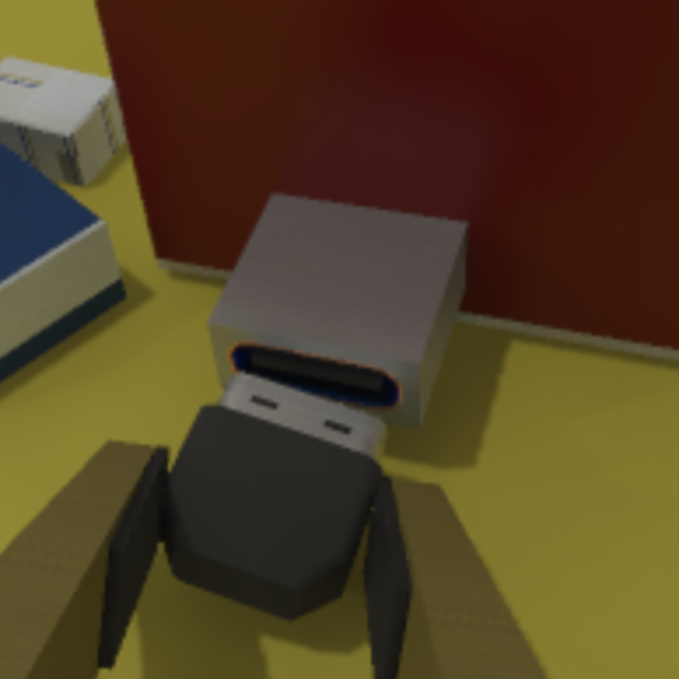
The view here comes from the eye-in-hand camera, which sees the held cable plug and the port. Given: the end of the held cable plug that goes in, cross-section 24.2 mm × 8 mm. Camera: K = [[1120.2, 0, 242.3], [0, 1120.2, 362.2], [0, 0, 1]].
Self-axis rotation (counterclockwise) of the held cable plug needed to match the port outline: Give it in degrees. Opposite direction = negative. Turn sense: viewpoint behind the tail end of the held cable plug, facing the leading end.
+11

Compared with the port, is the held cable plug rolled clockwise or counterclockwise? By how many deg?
clockwise, 11 degrees

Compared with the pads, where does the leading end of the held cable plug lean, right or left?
right

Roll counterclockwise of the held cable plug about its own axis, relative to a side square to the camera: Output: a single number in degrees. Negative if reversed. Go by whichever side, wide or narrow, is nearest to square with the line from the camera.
+7

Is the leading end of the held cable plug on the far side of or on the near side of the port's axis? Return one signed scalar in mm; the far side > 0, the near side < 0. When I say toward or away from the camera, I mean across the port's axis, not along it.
+3.5

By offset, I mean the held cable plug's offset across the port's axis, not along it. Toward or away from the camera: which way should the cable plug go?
Toward the camera

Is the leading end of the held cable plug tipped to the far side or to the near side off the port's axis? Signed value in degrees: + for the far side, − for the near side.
0
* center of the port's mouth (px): [313, 376]
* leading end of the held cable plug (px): [306, 409]
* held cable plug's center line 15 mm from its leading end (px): [272, 493]
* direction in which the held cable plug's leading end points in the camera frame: [0.34, -0.73, 0.59]
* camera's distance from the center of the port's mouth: 16.0 cm
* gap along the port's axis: 3.3 mm
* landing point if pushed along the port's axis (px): [314, 392]
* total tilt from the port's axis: 0 degrees
